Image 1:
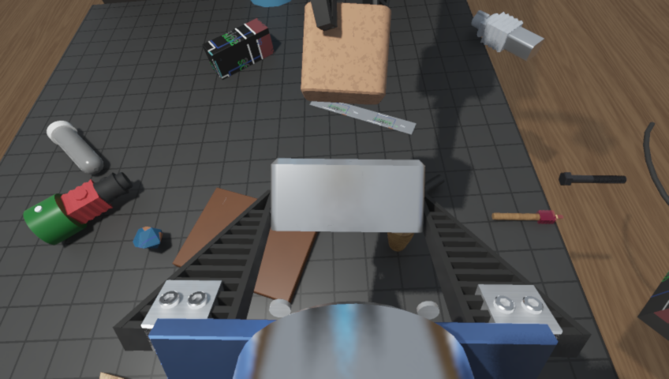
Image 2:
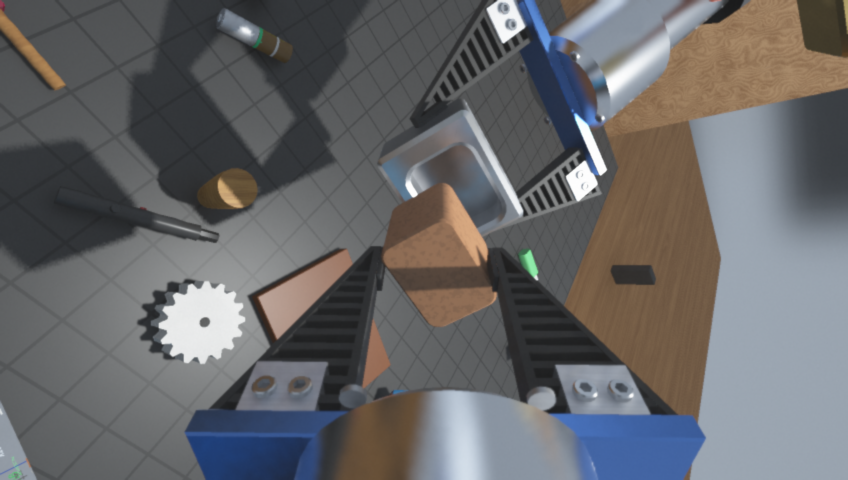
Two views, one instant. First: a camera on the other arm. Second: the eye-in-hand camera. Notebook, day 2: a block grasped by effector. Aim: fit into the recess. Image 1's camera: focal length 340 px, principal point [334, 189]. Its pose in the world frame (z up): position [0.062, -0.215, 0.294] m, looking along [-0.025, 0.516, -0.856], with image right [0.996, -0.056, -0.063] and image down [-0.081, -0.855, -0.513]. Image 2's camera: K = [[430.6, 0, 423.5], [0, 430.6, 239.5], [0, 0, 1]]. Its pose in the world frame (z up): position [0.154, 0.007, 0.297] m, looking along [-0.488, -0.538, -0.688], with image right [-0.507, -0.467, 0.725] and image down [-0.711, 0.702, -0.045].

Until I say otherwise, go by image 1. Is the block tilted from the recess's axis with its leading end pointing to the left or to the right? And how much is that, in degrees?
3 degrees left

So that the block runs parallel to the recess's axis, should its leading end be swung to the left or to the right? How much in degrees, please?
3 degrees right

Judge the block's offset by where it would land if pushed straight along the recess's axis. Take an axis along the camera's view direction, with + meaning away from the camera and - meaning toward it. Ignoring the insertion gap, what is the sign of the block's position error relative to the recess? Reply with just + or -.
+

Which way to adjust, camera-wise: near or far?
Near.

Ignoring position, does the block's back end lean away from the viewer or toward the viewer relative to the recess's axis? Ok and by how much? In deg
1 degree toward

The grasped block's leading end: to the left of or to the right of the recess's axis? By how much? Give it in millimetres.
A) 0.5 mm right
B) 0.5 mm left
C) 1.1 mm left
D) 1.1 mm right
D

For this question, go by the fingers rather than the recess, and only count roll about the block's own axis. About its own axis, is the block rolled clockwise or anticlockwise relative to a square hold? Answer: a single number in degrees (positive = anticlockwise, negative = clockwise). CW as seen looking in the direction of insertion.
+32
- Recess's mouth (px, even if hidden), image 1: [339, 160]
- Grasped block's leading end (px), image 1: [342, 98]
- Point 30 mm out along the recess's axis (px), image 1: [340, 92]
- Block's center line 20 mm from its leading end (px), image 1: [345, 54]
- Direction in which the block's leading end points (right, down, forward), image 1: [-0.06, 1.00, 0.08]
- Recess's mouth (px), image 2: [456, 195]
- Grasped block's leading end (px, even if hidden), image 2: [439, 231]
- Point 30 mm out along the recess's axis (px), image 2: [460, 224]
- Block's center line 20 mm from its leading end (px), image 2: [439, 253]
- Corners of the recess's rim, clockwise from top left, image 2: [404, 176], [465, 140], [507, 214], [449, 244]
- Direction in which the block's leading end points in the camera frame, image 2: [0.03, -0.44, 0.90]
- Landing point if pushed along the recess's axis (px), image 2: [438, 202]
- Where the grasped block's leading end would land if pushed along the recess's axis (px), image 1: [341, 160]

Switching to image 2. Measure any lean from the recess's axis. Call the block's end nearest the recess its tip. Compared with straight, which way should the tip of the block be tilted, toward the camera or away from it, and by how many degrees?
Toward the camera, 3°

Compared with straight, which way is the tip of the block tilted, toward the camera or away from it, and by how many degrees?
Away from the camera, 3°
